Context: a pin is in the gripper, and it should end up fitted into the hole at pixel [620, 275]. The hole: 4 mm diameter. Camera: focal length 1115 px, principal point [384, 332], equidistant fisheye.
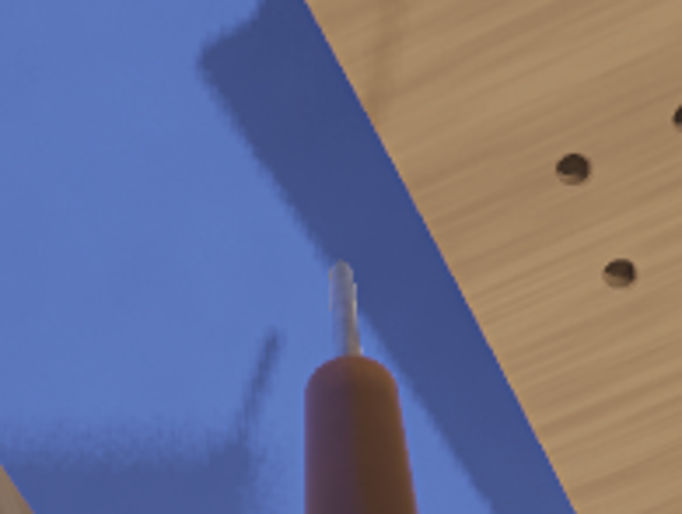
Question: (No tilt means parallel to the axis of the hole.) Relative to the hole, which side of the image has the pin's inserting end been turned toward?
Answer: Left
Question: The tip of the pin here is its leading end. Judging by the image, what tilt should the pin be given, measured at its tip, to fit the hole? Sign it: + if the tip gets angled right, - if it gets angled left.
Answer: 5°
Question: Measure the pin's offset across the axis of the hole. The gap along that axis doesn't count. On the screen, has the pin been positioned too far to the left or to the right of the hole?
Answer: It has been positioned too far to the left.
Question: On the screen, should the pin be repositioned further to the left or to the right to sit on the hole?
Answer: It should be repositioned further to the right.
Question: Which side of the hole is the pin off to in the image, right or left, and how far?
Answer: Left, 33 mm
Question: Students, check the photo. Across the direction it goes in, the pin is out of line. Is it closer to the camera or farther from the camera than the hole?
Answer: Closer
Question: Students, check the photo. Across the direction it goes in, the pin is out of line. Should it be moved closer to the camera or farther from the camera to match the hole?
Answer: Farther
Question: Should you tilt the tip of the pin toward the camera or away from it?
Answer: toward
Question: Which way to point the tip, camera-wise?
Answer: Toward the camera.
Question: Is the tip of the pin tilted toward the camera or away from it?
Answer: away
